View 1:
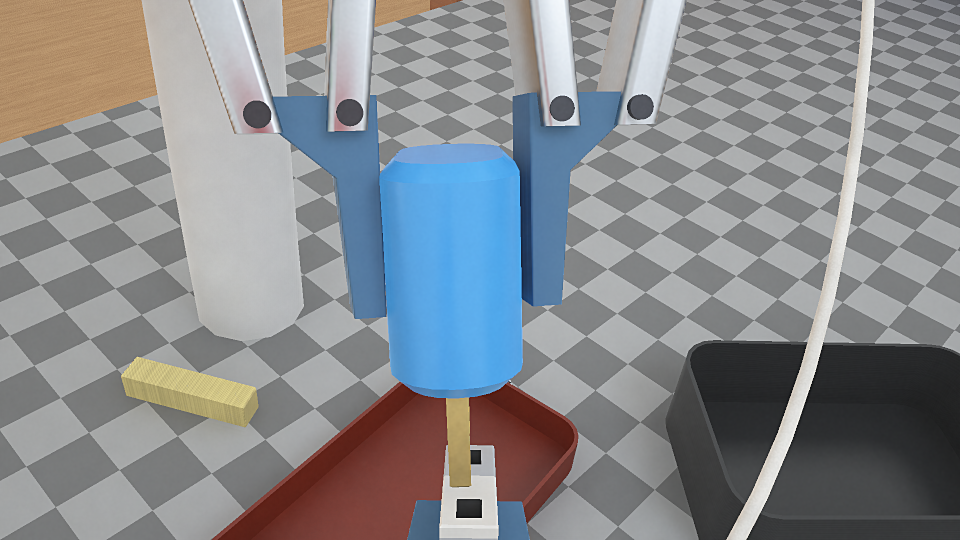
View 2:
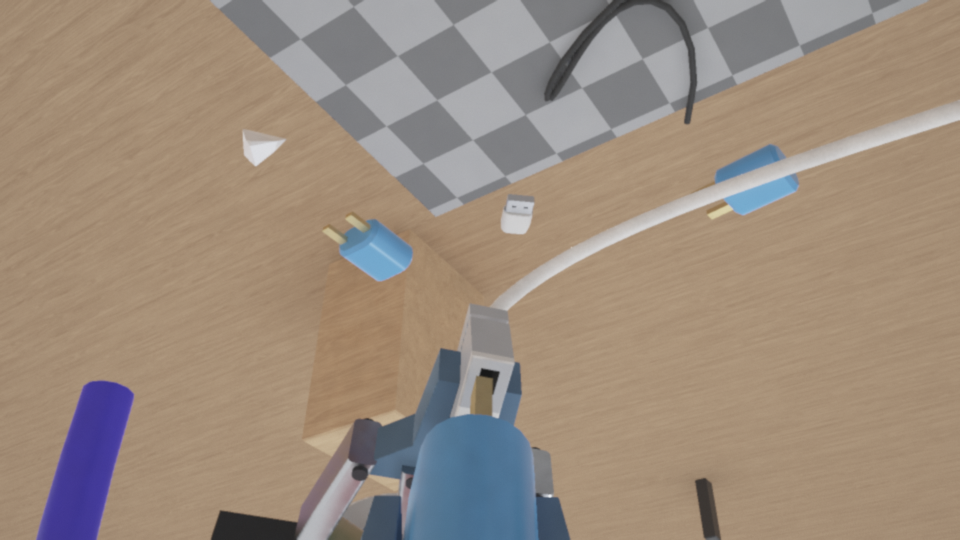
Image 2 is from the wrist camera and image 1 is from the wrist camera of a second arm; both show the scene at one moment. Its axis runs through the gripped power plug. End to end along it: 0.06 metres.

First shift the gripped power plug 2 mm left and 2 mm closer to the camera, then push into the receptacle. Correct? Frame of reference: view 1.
Not yet. That move goes the wrong way. Tilt the gripped power plug's tail end 3° right, pivoting on its leading end. Shift the gripped power plug 2 mm right and 2 mm closer to the camera. Then slide it straight in.
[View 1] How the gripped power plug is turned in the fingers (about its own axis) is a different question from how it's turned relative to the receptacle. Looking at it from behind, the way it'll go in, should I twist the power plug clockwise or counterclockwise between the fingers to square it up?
counterclockwise
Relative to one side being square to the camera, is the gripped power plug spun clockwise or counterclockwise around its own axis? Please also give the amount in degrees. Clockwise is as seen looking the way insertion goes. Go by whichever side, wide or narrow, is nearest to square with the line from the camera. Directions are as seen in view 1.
1° clockwise
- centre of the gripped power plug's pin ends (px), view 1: (460,453)
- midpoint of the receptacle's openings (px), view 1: (469,481)
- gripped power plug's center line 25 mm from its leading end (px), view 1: (456,335)
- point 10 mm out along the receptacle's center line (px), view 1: (470,434)
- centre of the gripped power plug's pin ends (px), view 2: (471,422)
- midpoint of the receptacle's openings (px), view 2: (477,417)
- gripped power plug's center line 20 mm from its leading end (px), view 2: (469,478)
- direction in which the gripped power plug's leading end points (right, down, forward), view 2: [0.02, -0.45, 0.89]
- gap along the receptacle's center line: 5 mm
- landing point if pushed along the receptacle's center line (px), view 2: (471,410)
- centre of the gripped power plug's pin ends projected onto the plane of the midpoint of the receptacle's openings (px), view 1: (460,476)
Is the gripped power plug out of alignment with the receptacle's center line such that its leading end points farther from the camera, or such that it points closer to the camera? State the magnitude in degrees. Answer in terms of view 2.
1° closer
